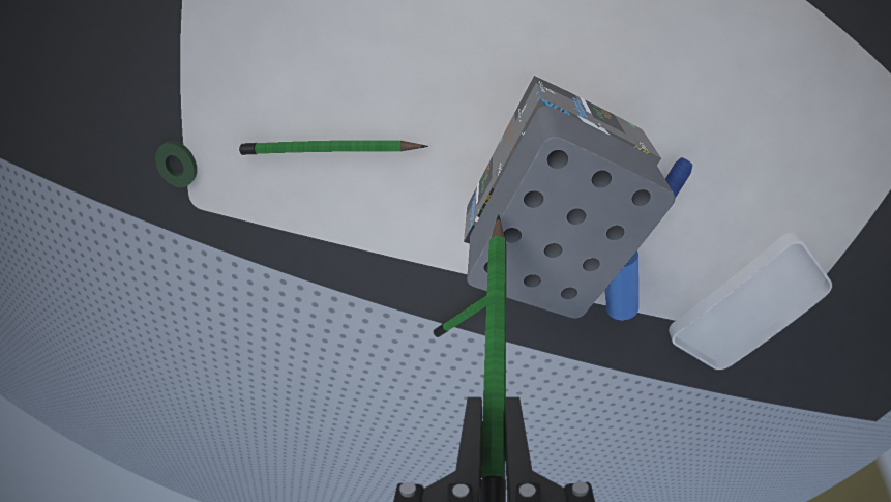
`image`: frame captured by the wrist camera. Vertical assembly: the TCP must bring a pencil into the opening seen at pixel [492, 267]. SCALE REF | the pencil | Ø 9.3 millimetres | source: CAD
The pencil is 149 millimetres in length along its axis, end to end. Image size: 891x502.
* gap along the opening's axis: 3.5 mm
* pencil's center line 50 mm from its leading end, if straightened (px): (498, 280)
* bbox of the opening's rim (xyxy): [483, 260, 501, 274]
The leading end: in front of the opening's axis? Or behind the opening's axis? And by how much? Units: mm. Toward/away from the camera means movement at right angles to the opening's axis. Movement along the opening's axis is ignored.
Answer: in front, 40.1 mm
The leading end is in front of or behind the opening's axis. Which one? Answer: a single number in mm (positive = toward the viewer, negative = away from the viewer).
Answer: +40.1
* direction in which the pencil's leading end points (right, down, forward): [0.01, -0.75, 0.66]
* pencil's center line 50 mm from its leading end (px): (496, 291)
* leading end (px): (498, 215)
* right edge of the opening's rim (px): (501, 267)
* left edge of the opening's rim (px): (483, 267)
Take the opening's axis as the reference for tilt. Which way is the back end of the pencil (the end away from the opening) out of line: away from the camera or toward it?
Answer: Away from the camera
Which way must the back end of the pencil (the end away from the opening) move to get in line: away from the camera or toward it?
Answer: Toward it
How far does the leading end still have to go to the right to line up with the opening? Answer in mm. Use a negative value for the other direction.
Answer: -3.0
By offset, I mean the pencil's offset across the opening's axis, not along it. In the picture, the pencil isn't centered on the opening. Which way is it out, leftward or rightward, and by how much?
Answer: Rightward, 3.0 mm
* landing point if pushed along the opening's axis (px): (498, 211)
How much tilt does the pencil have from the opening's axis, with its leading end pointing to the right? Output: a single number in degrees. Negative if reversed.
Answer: +1
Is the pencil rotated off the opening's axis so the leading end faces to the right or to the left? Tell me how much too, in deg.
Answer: right, 1°
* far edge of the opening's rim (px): (492, 274)
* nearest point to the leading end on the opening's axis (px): (492, 271)
